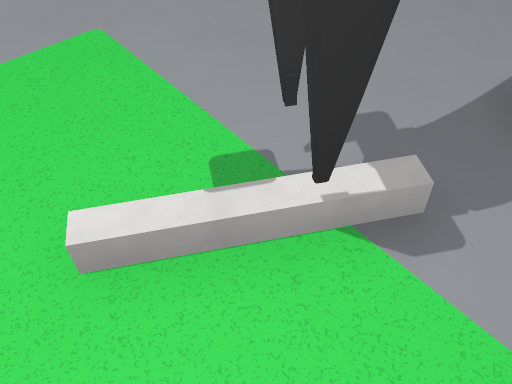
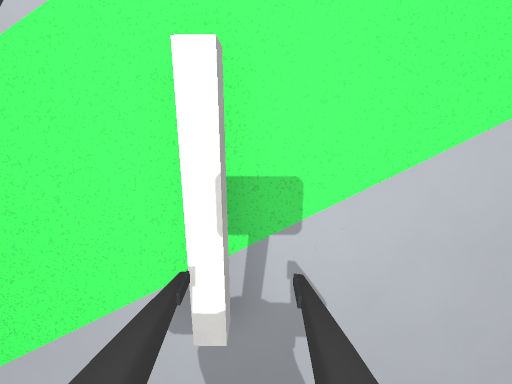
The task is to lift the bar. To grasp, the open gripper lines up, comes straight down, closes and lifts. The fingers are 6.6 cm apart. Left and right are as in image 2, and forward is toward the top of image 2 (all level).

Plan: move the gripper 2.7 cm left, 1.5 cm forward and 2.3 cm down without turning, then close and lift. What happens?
It's held firmly, and lifts cleanly.
